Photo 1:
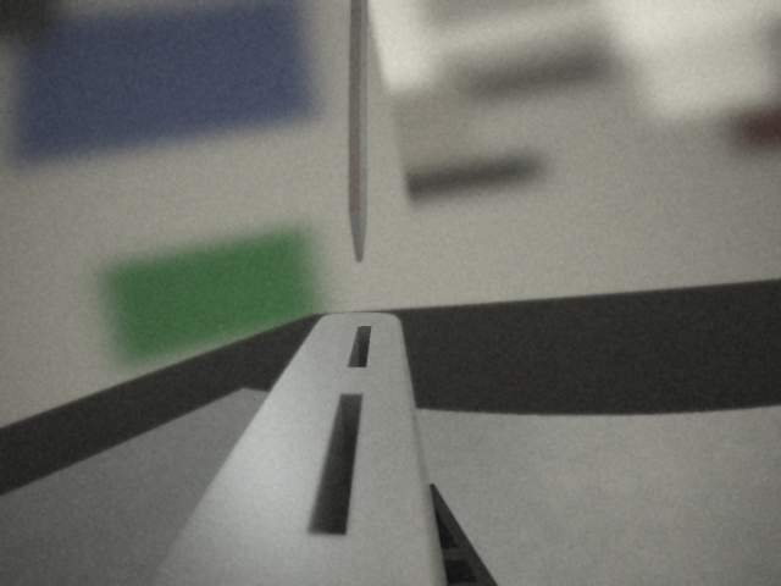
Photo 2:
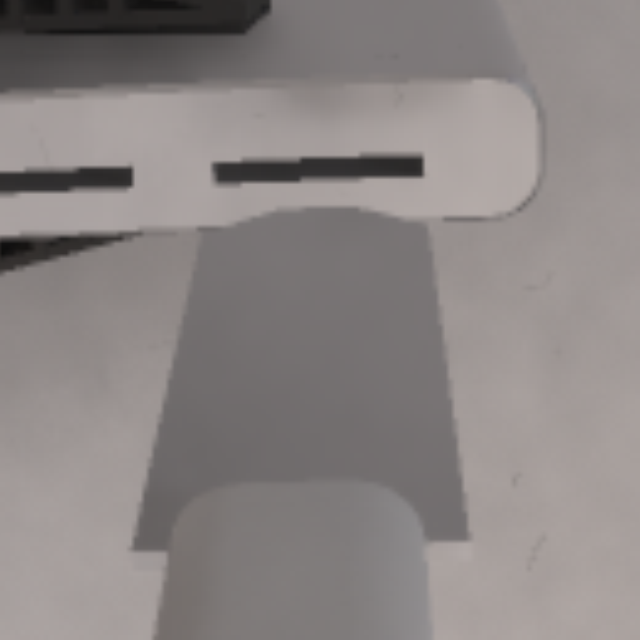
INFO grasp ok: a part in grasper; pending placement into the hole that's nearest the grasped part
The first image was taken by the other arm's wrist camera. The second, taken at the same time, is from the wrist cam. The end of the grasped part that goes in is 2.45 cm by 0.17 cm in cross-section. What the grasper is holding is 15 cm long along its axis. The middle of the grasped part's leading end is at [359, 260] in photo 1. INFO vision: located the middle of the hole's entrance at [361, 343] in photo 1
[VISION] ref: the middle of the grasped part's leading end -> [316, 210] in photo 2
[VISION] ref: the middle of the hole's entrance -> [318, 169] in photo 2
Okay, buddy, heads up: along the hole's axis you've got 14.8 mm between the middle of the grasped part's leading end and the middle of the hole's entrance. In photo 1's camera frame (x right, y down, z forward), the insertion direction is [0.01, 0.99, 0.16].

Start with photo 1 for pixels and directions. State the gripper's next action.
It's lined up and straight, so push it straight in.

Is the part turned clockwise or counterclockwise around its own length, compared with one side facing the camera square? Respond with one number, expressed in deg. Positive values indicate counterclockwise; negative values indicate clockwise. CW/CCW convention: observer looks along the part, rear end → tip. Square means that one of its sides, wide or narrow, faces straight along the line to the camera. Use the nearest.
-3
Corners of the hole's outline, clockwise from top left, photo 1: [358, 326], [371, 326], [366, 367], [347, 367]
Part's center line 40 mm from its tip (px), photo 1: [360, 41]
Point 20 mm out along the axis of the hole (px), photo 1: [359, 229]
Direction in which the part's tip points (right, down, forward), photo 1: [0.01, 0.99, 0.16]
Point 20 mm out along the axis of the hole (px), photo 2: [315, 227]
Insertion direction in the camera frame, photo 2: [0.00, -0.36, 0.93]
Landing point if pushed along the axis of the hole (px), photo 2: [318, 169]
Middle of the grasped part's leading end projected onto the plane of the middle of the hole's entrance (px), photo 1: [361, 343]
